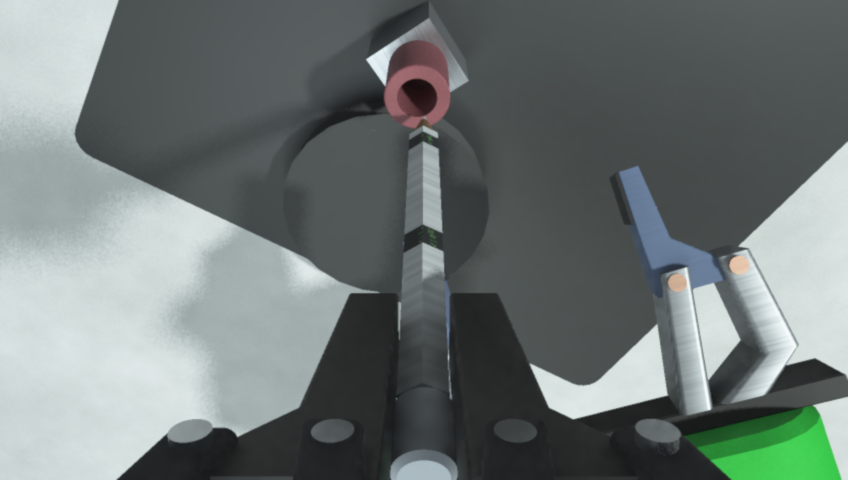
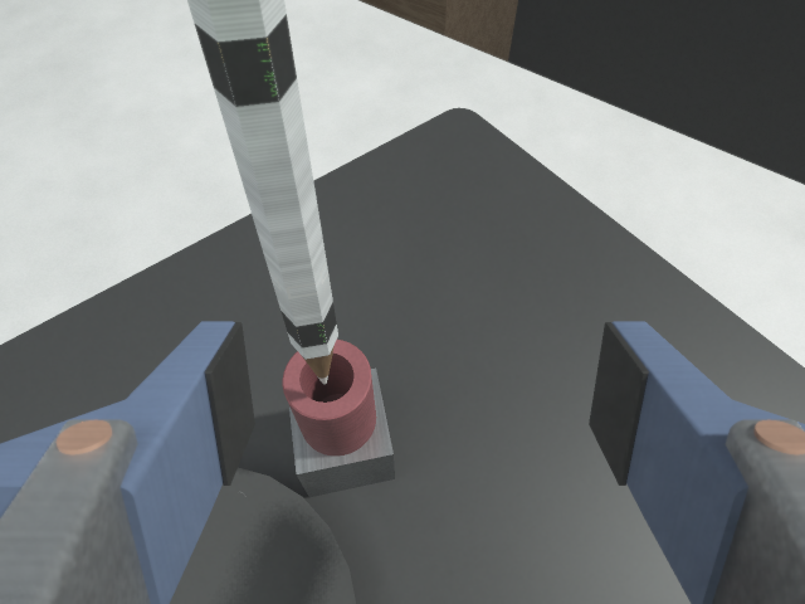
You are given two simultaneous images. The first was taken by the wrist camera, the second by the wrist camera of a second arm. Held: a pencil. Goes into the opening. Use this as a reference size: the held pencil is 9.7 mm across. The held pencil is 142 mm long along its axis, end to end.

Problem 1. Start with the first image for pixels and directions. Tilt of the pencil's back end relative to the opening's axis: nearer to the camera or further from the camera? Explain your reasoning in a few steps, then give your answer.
Leading end at (423, 117)
50 mm back along its center line: (423, 186)
If it were straight, that would be at (423, 193)
The difference has a component of 6.1 px nearer to the camera
At about 3.38 px/mm, that's 6.1 / 3.38 = 1.8 mm
Its back end leans asin(1.8 / 50) = 2° that way, so its leading end points further from the camera
Answer: Nearer
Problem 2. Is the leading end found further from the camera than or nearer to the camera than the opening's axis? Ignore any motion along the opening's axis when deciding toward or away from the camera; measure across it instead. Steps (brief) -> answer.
The first image: leading end at (423, 117), opening at (417, 98)
The second image: leading end at (324, 382), opening at (326, 376)
Let g be the gap along the axis, d the offset away from the first image's camera, and s the offset to the right in the first image
s ≈ 2.4 mm
In the first image it looks 6.1 mm out along the axis: 0.36 g + 0.93 d - 0.01 s = 6.1
In the second image it looks -1.1 mm out along the axis: 0.44 g - 0.68 d - 0.58 s = -1.1
Solving: g = 6.8 mm, d = 4.0 mm
Answer: Further
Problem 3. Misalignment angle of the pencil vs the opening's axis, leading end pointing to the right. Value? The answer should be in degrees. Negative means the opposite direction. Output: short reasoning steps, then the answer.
Leading end at (423, 117)
50 mm back along its center line: (423, 186)
If it were straight, that would be at (423, 193)
The difference has a component of 0.4 px to the right
At about 3.85 px/mm, that's 0.4 / 3.85 = 0.1 mm
Its back end leans asin(0.1 / 50) = 0° that way
Answer: 0
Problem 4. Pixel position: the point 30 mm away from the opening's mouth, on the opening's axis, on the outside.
(415, 136)
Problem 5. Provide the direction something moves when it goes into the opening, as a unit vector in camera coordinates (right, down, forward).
[0.00, -0.55, 0.84]
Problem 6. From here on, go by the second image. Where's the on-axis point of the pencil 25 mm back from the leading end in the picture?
(311, 324)
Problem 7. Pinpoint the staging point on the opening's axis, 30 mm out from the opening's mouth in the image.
(309, 312)
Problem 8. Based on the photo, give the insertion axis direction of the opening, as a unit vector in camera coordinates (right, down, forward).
[0.00, 0.55, 0.84]
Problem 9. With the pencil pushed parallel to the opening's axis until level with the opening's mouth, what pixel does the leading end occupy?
(328, 394)
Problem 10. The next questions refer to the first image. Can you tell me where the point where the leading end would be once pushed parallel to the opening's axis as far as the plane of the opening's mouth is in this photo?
(424, 109)
